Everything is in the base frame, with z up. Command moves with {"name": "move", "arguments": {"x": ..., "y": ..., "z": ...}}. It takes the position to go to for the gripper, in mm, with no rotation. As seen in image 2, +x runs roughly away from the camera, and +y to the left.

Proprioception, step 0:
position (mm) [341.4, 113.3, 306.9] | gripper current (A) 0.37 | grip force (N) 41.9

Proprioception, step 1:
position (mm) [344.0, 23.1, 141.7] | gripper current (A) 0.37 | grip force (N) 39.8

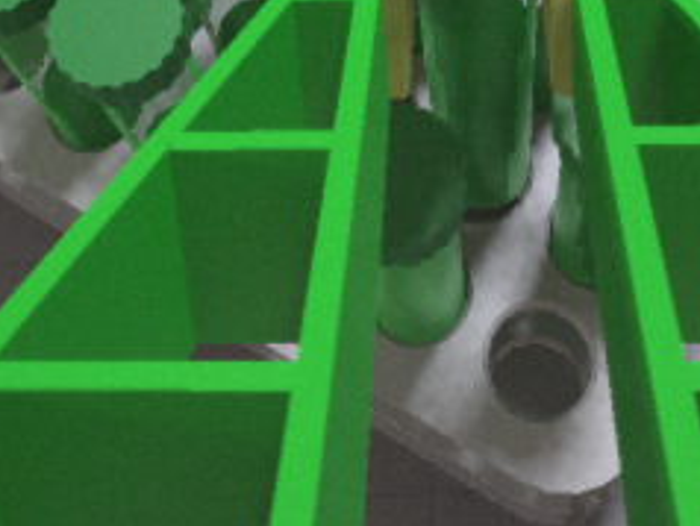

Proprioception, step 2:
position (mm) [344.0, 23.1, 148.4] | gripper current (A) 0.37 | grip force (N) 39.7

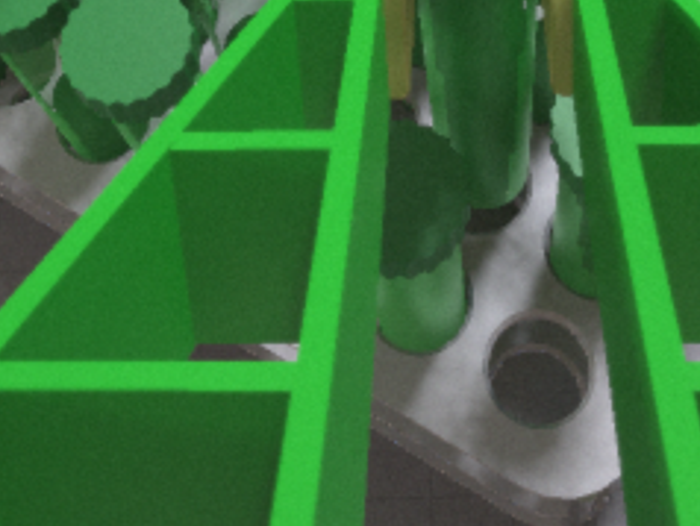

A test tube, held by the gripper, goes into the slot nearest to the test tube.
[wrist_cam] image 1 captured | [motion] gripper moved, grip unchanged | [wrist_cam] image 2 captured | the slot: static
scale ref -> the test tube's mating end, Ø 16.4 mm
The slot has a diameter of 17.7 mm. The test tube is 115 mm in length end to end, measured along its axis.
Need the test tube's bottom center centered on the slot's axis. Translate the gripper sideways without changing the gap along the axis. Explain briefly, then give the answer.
Now at [344.0, 23.1, 148.4]
Move by [0.0, 0.5, 0.0]
x: 344.0 + 0.0 = 344.0
y: 23.1 + 0.5 = 23.6
z: 148.4 + 0.0 = 148.4
Answer: {"name": "move", "arguments": {"x": 344.0, "y": 23.6, "z": 148.4}}
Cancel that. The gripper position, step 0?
[341.4, 113.3, 306.9]
